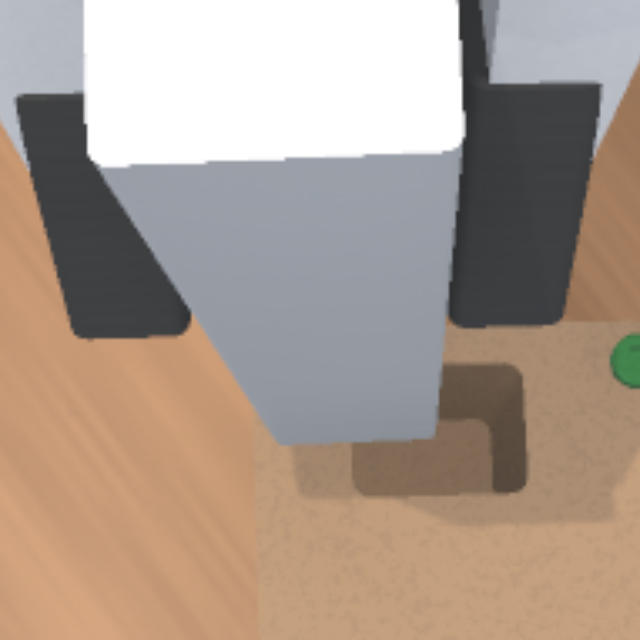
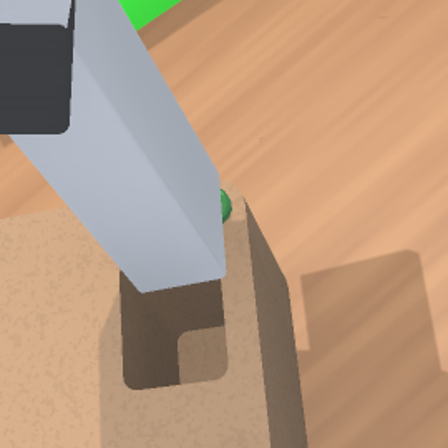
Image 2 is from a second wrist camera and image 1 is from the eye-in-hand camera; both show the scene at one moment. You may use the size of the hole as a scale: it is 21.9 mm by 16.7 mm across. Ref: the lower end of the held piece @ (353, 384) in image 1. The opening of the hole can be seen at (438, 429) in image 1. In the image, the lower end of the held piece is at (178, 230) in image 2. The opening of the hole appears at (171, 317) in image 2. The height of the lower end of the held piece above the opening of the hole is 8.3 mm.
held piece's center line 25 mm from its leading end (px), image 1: (343, 340)
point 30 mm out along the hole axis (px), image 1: (462, 373)
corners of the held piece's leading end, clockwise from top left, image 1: (270, 329), (431, 323), (436, 438), (274, 445)
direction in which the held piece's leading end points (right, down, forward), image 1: [0.01, 0.09, 1.00]
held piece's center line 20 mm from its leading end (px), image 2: (132, 163)
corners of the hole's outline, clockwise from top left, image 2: (118, 262), (217, 245), (229, 378), (123, 392)
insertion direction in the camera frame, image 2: [0.36, 0.45, 0.82]
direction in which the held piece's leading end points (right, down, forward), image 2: [0.40, 0.50, 0.76]
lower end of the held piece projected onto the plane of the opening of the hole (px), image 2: (192, 251)
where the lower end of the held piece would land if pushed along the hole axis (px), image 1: (351, 399)
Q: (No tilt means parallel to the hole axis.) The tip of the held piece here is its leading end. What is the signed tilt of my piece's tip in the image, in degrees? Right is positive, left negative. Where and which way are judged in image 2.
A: 3°
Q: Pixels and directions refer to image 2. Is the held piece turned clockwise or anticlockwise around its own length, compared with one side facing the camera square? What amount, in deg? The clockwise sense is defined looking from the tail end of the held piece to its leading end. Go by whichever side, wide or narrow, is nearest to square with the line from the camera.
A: clockwise, 27 deg
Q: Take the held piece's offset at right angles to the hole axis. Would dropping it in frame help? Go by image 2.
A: Yes
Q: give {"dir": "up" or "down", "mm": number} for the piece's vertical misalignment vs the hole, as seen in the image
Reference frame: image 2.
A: {"dir": "up", "mm": 10.8}
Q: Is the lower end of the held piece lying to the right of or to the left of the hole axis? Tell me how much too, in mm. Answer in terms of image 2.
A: right, 4.0 mm
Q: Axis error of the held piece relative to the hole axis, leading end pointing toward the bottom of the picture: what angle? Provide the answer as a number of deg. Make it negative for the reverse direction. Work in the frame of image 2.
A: 4
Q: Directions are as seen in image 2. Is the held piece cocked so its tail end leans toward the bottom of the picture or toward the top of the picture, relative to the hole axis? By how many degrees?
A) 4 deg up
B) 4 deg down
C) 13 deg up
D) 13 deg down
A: A
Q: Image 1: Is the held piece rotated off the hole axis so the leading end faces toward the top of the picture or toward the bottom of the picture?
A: up
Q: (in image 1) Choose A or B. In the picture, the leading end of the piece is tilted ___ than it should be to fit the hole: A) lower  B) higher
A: B
